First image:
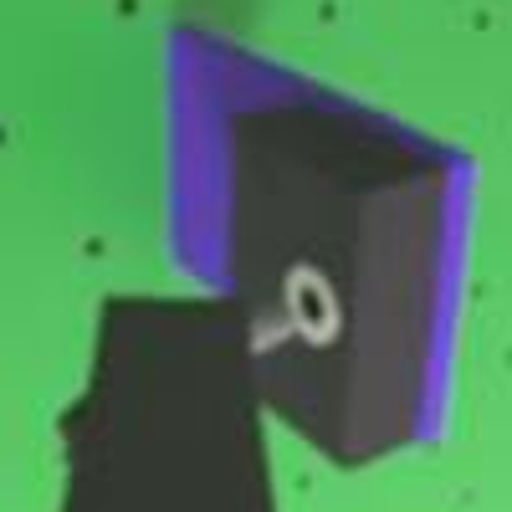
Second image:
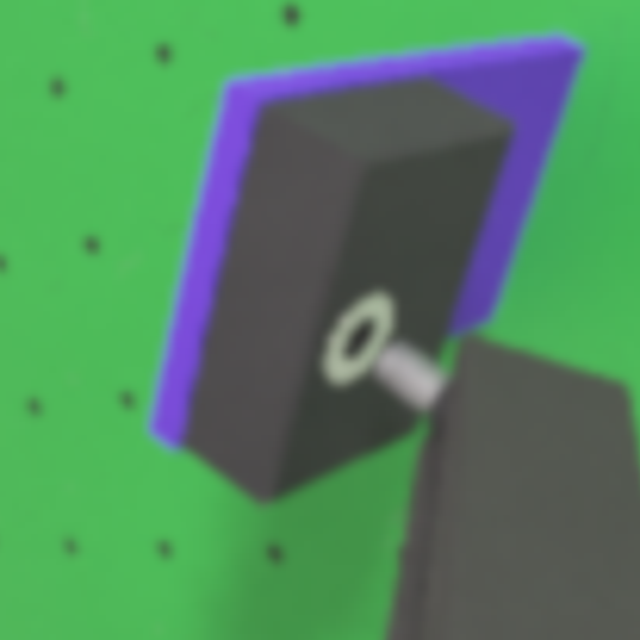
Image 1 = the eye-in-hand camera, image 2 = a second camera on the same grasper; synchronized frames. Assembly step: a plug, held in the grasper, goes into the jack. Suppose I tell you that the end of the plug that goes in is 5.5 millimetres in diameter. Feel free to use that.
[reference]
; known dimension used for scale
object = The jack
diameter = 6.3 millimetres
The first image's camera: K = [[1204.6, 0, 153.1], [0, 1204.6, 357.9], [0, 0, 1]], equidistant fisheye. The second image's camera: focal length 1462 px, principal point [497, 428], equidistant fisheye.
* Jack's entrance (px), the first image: [311, 305]
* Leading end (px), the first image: [286, 315]
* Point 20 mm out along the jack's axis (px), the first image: [200, 346]
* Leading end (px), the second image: [388, 359]
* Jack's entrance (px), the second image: [359, 339]
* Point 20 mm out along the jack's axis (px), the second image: [487, 421]
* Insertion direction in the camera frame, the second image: [-0.78, -0.51, 0.37]
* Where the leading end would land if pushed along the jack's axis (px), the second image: [358, 340]
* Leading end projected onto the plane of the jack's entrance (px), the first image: [312, 305]

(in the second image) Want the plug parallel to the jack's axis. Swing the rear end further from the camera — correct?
Yes

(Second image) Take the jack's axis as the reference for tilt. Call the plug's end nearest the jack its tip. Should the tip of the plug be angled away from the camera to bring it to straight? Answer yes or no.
no
